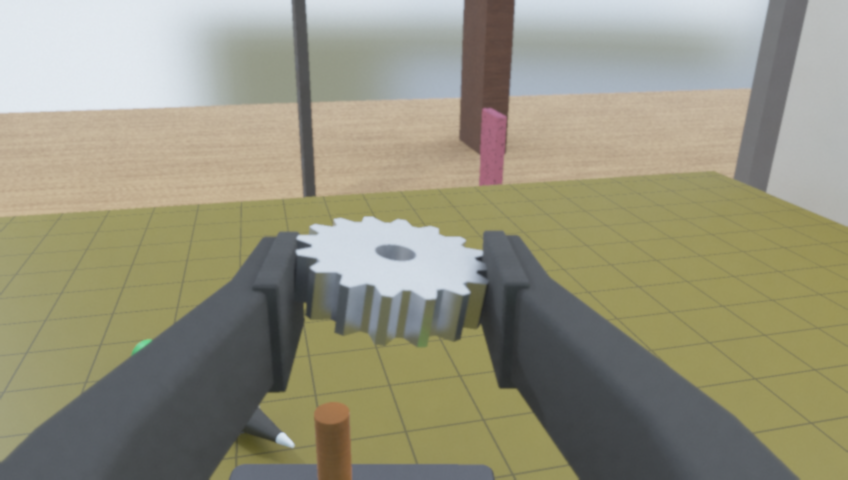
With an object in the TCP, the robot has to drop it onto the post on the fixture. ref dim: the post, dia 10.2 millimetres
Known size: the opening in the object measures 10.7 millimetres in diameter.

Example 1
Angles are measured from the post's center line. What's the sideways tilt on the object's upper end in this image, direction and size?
Right, 8°
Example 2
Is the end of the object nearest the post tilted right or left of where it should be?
left
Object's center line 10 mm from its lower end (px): (394, 261)
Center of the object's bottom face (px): (388, 296)
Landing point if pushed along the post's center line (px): (390, 422)
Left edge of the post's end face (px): (313, 413)
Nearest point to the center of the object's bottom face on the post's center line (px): (325, 288)
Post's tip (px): (331, 412)
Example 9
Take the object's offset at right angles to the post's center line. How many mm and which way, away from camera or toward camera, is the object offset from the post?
5.9 mm toward the camera.
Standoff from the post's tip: 39.7 mm
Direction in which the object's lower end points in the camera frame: [-0.15, 0.92, 0.36]
